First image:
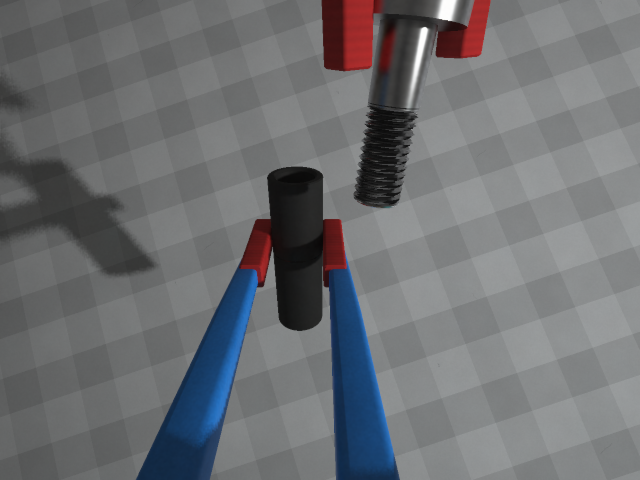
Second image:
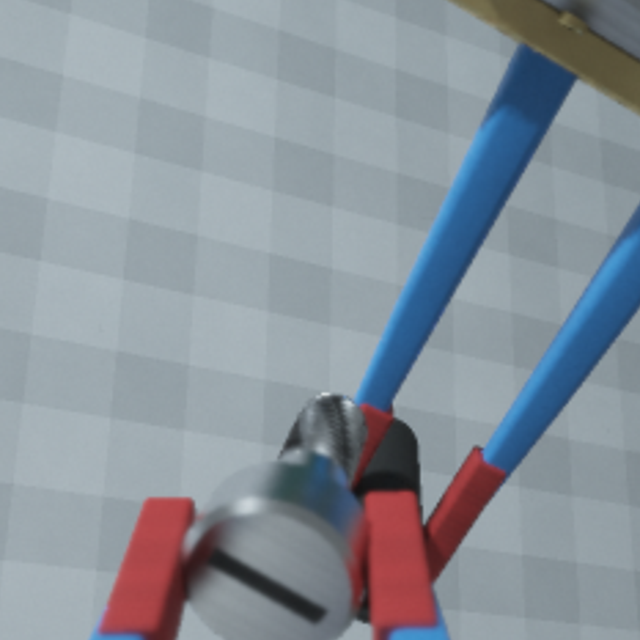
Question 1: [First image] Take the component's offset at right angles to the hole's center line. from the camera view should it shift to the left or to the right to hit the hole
to the left
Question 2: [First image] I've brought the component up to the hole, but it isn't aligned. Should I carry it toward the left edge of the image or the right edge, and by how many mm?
The left edge, 23.1 mm
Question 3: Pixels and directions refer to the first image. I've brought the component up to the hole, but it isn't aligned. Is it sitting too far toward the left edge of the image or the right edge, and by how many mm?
The right edge, 23.1 mm
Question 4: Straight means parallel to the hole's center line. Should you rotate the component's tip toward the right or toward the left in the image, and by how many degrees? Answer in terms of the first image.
Toward the right, 6°
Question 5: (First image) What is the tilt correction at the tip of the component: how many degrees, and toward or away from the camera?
3° away from the camera
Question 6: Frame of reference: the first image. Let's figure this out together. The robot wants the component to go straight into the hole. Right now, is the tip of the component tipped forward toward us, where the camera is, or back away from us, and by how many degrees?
Forward toward us, 3 degrees.
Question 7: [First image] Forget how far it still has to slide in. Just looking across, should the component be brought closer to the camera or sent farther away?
farther away
